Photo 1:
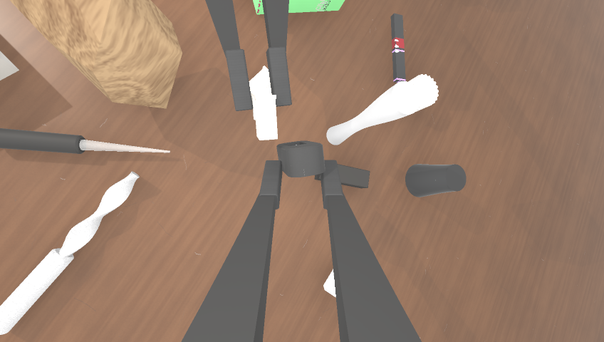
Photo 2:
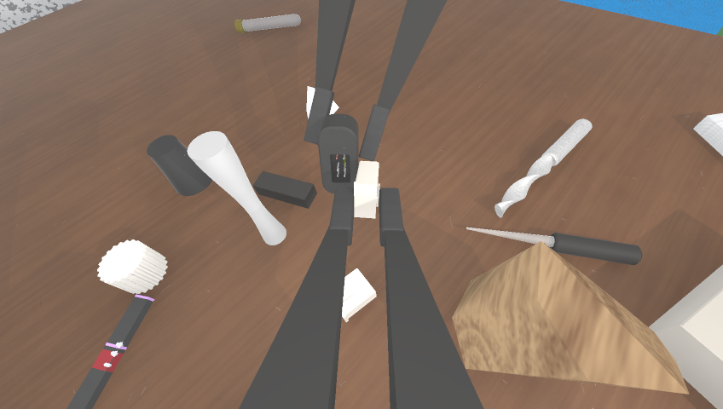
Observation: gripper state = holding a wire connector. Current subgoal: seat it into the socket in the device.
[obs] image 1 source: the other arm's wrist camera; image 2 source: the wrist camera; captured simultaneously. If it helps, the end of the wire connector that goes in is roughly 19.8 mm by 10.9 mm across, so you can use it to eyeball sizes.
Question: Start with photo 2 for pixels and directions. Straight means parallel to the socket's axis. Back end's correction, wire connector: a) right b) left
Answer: a
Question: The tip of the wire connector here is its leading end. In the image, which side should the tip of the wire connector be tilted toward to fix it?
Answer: Left
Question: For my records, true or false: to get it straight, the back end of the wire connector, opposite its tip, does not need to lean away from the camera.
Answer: False
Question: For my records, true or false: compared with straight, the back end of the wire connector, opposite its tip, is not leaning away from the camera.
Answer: True
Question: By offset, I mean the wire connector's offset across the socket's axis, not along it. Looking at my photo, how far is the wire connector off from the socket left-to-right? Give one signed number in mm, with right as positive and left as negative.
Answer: +16.8 mm
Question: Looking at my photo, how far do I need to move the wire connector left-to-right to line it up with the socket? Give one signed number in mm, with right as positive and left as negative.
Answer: -16.8 mm
